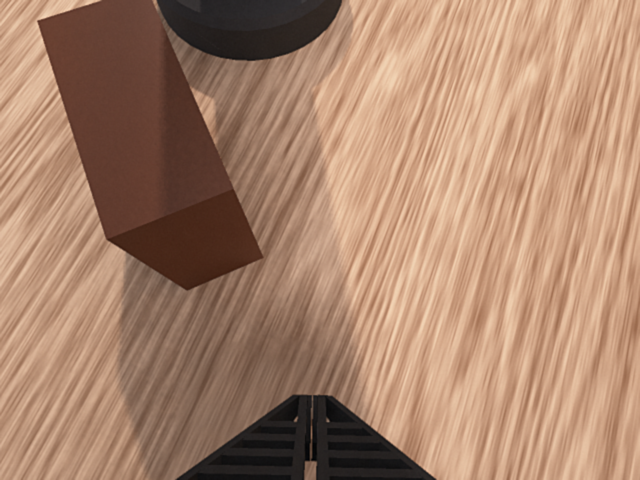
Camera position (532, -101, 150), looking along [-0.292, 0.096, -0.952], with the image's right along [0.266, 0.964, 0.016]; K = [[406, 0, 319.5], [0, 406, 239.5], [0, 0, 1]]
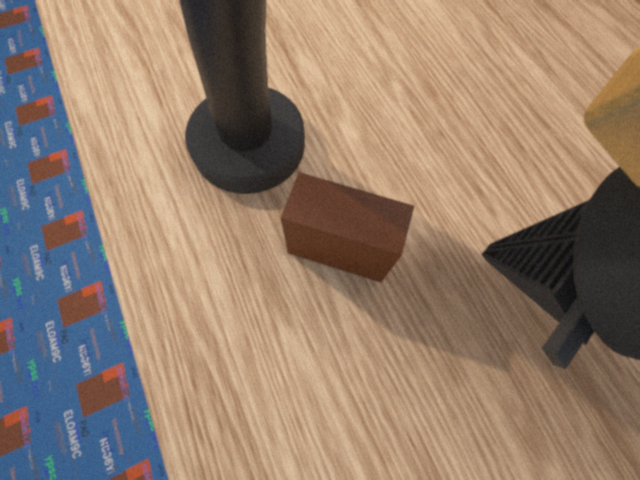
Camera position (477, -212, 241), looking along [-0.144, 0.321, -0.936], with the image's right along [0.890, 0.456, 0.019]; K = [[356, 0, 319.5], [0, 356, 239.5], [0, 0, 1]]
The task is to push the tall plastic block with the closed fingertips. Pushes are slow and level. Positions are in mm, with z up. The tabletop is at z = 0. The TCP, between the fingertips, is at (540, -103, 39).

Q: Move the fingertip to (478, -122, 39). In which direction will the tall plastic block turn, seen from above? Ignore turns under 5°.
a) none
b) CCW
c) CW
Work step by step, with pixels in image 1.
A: The push goes from (312, 403) to (196, 205).
In image 1, it goes mostly up.
The center of mass is at (169, 159). Projected to the push's height, it's at (160, 146).
The push's line passes through the center of mass.
Pushing up, through the center of mass, slides it with almost no turn.
Answer: a
